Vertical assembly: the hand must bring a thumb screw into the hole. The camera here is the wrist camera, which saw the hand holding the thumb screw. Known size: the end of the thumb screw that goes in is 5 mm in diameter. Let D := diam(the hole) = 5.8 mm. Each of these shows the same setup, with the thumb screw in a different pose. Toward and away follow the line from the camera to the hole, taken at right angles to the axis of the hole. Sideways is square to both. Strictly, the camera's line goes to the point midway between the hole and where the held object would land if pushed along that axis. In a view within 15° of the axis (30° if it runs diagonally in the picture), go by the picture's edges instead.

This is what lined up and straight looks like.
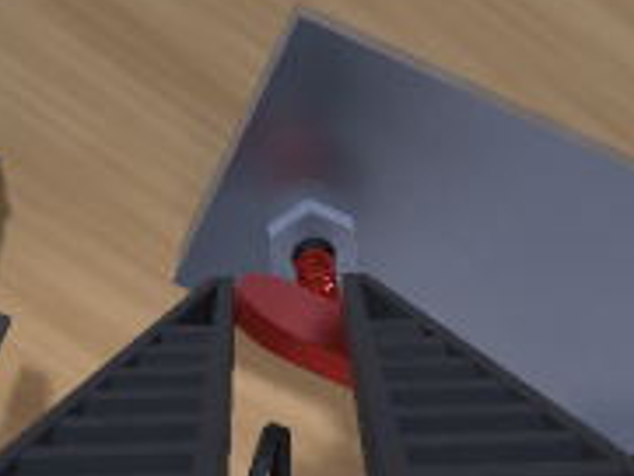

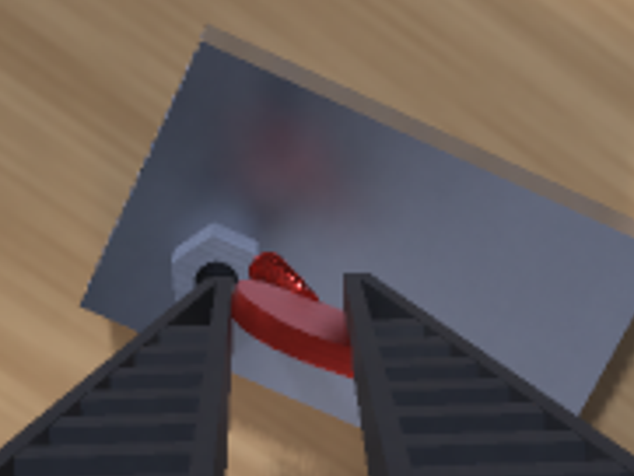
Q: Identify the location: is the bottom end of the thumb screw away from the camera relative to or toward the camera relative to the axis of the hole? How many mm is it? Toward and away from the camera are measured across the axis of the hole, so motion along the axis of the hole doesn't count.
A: Toward, 3 mm
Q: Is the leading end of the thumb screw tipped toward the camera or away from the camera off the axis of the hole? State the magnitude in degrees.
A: Away, 1.5 deg
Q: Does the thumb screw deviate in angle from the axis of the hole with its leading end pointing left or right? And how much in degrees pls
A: Left, 16.1 deg

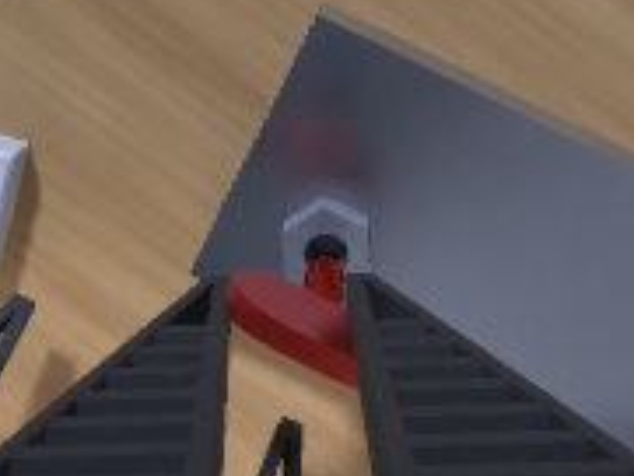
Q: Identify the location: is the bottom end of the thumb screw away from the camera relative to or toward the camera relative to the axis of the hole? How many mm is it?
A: Away, 1 mm
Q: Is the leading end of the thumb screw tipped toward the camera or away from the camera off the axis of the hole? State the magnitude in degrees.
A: Away, 4.1 deg
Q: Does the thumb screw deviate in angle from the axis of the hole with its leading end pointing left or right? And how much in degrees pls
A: Right, 0.6 deg

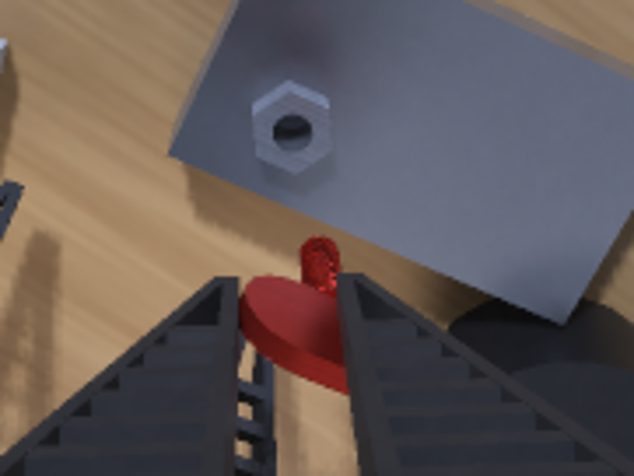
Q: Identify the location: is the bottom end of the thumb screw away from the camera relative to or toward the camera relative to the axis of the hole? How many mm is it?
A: Away, 7 mm
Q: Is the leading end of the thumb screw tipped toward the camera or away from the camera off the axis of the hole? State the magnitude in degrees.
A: Toward, 1.1 deg
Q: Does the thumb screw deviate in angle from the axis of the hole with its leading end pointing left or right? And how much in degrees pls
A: 0.0 deg

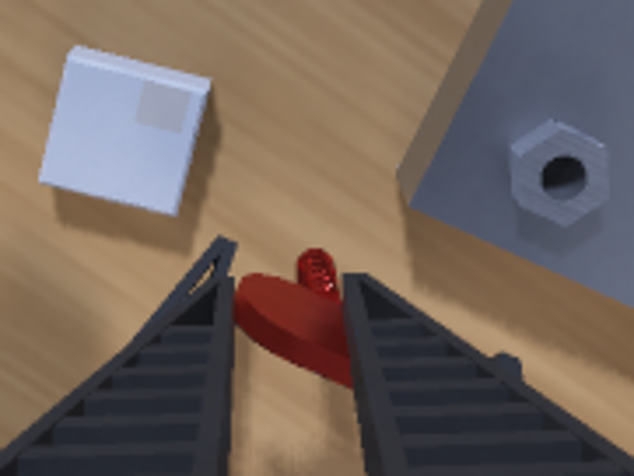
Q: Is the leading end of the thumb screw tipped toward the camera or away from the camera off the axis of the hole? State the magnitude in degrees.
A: 0.0 deg
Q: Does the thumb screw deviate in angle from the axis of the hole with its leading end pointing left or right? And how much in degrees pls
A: 0.0 deg

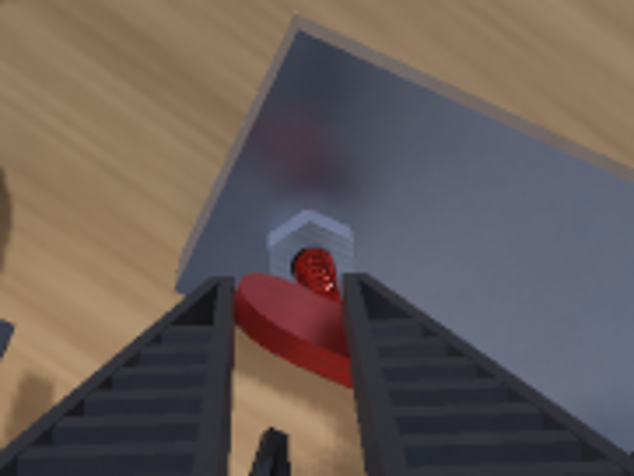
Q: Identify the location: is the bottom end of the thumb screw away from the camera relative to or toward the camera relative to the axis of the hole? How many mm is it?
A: Toward, 2 mm
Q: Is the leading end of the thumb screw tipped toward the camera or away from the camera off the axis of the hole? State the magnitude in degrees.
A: 0.0 deg
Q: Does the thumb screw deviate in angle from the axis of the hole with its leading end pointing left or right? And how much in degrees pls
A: 0.0 deg

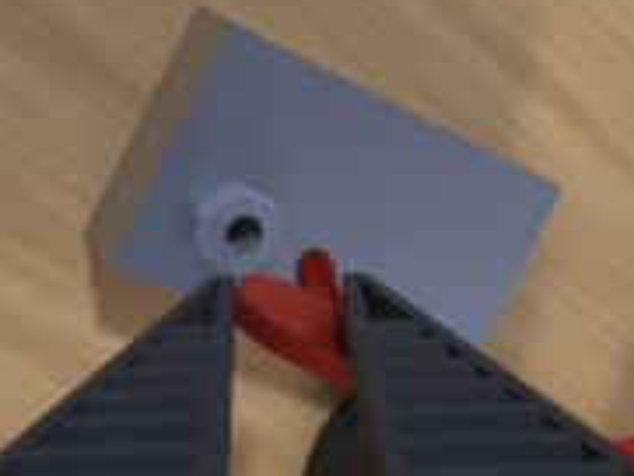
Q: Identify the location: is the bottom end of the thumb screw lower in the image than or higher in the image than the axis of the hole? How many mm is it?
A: Higher, 5 mm
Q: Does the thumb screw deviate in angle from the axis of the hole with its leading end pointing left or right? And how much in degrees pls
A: Right, 21.8 deg

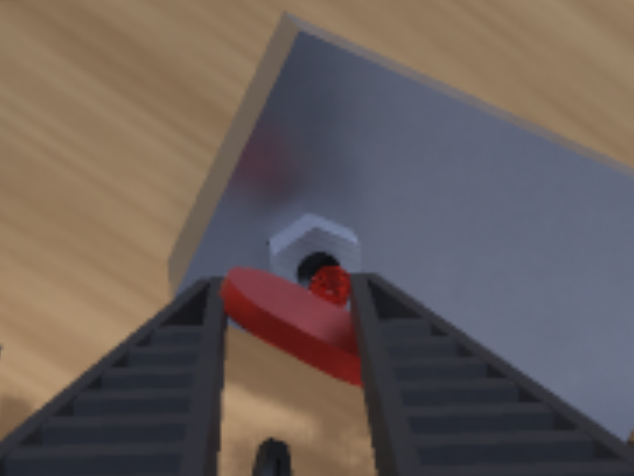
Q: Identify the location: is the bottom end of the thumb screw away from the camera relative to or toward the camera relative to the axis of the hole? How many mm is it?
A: Away, 1 mm
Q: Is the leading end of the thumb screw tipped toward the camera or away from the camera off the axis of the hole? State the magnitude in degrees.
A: Away, 15.2 deg
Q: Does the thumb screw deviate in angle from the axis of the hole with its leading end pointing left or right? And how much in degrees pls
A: Right, 11.1 deg
